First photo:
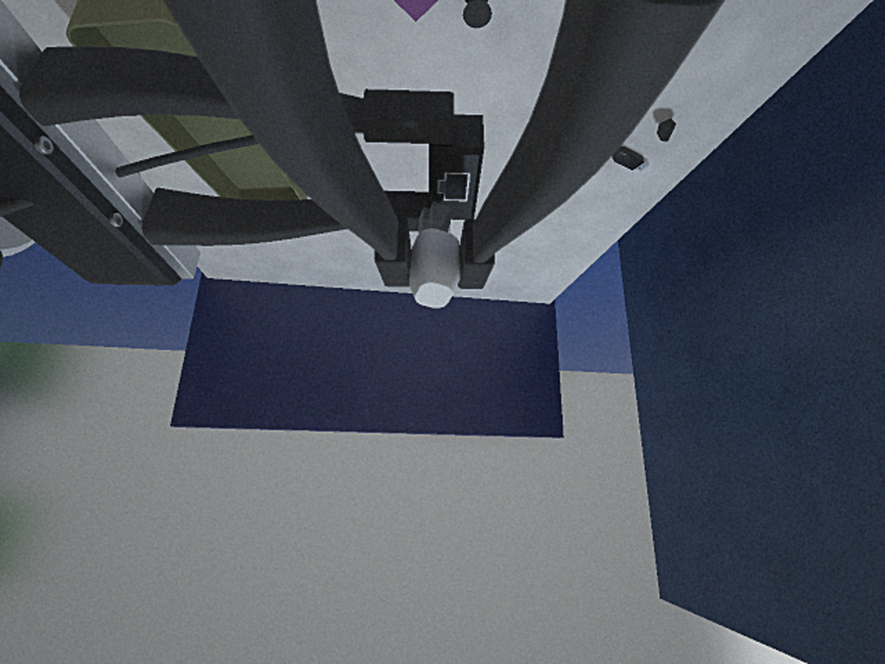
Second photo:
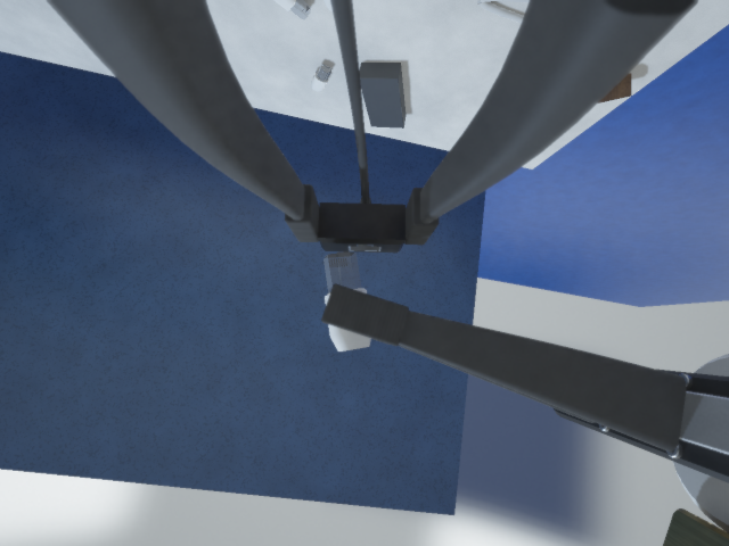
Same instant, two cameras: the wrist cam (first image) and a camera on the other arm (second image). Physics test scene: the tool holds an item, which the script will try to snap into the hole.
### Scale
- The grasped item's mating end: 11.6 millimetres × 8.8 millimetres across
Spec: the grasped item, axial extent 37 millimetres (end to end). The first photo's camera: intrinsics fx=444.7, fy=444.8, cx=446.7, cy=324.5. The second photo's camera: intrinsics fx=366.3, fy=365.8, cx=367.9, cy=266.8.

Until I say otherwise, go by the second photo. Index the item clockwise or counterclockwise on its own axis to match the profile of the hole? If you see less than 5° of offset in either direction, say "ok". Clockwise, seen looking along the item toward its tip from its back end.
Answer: counterclockwise
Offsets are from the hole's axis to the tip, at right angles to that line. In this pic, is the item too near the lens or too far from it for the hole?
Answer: Too near
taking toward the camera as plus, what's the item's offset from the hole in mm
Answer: +6.4 mm
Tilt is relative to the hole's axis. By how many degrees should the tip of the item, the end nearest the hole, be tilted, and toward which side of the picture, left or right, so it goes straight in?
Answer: 10° to the right
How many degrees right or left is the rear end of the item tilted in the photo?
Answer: 10° right.
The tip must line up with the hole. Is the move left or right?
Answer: right
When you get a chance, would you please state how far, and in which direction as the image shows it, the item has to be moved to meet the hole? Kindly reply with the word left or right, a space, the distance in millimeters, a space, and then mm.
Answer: right 10.2 mm
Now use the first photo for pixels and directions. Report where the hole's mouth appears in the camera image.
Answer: [456, 187]
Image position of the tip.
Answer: [436, 216]
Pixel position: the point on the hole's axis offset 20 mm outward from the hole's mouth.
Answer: [456, 235]
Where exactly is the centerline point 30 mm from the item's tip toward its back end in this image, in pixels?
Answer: [434, 279]
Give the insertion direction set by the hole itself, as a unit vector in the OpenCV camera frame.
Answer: [0.01, -0.90, 0.44]
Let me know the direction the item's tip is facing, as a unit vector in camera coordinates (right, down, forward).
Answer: [0.01, -0.81, 0.59]
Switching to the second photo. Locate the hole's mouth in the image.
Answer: [364, 248]
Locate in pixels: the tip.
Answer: [339, 255]
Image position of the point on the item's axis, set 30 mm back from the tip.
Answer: [351, 331]
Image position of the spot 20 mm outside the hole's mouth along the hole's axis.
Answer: [363, 296]
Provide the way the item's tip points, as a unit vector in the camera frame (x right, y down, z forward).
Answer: [-0.16, -0.97, 0.19]
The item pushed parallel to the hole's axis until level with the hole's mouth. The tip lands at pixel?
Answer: [339, 244]
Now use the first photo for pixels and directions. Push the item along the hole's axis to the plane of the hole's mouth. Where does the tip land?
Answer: [436, 206]
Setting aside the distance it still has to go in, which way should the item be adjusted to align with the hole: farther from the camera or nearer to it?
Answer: Nearer
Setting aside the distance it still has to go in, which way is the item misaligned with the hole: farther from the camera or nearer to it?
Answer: Farther
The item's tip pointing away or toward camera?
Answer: away
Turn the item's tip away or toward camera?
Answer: toward
